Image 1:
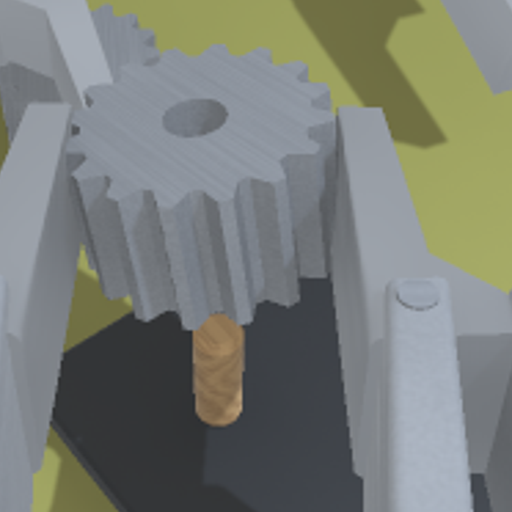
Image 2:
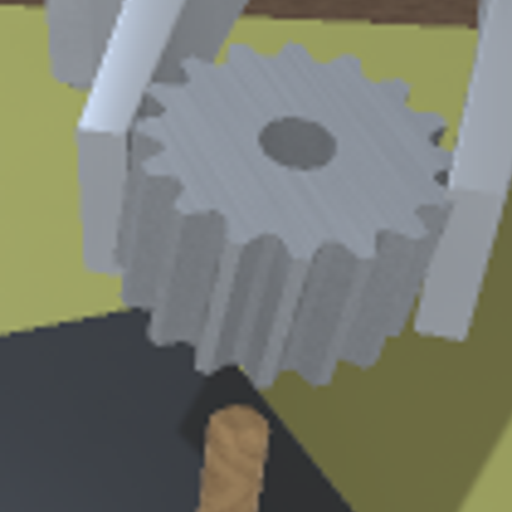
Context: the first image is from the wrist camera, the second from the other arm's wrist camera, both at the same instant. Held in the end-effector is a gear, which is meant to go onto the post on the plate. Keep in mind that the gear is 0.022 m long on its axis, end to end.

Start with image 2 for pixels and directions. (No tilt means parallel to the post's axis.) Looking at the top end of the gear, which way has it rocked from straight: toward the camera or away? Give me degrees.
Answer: Toward the camera, 12°
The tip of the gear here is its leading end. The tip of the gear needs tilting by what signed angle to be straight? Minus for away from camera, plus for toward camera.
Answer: +12°
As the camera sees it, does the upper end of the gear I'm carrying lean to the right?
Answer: Yes
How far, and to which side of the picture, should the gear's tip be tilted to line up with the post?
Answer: 6° to the right
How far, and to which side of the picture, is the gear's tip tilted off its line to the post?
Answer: 6° to the left
